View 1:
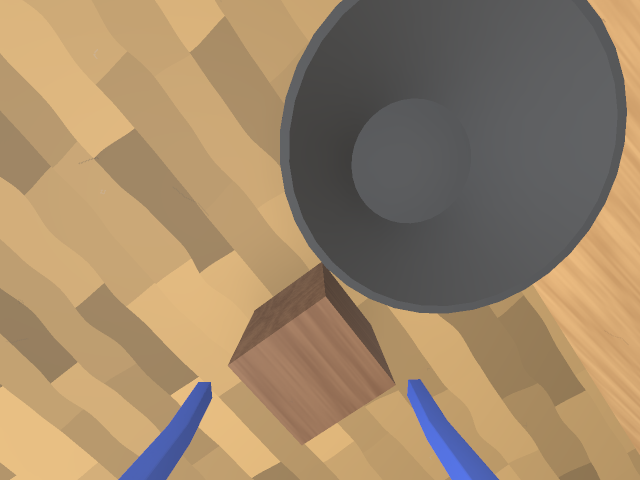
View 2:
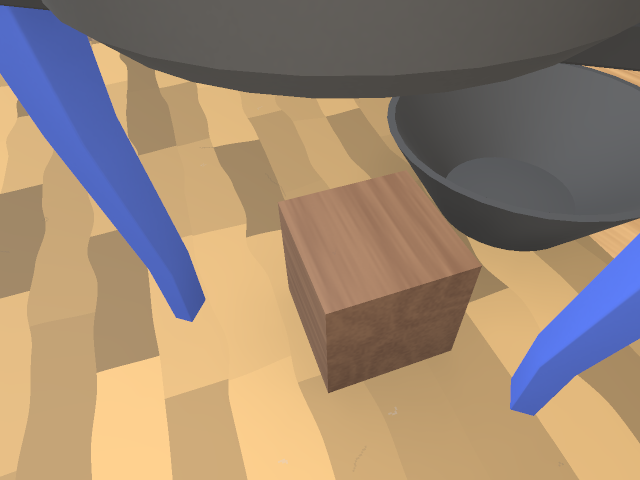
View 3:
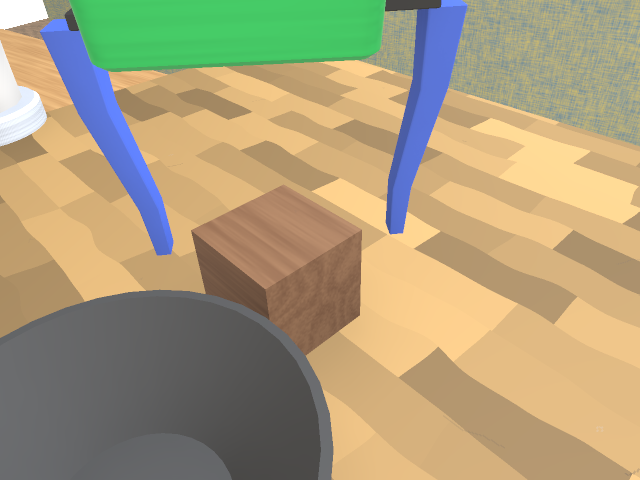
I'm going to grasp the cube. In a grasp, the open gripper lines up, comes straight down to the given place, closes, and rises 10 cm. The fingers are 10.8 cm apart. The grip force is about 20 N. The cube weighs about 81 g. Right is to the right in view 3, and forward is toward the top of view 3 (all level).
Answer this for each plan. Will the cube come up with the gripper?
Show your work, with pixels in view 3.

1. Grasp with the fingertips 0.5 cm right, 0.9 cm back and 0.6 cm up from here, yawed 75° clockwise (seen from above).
Open fingertips: (258, 184) and (331, 314)
Their height above the table: 3.0 cm
Way in: clear.
The fingers overlap it by 2.1 cm from their tips.
Width at the pads: 5.7 cm
Once gripped, the pads press on it about 10° from head-on.
Weight: about 81 g
Center of mass: (280, 275), 1.2 cm horizontally from the middle of where it's gripped
The pads can hold that.
Answer: Yes.
